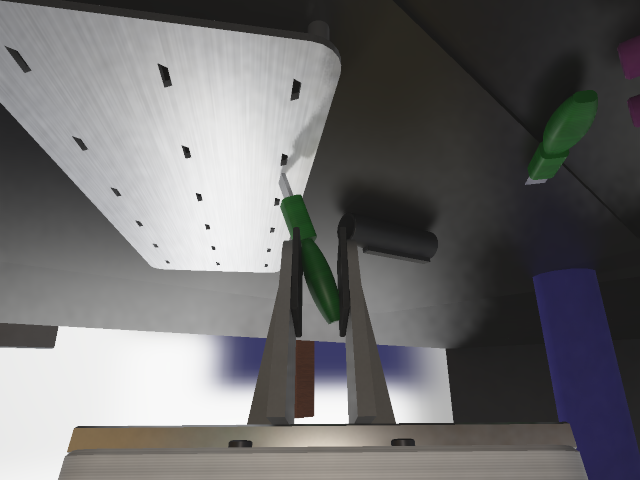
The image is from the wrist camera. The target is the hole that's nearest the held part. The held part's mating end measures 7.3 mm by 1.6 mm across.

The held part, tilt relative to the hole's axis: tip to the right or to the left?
Left

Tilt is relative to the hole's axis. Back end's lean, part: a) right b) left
a

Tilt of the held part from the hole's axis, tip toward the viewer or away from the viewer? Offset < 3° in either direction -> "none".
none

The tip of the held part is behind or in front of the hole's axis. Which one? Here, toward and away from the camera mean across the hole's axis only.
Behind

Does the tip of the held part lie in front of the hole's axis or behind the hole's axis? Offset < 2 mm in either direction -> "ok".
Behind

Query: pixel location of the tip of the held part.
x=281, y=177

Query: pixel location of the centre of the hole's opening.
x=284, y=160

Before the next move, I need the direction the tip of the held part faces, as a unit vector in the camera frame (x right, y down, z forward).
[-0.34, -0.90, 0.26]

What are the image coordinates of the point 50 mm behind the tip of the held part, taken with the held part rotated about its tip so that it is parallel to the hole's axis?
x=278, y=324

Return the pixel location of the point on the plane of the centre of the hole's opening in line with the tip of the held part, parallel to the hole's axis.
x=281, y=174
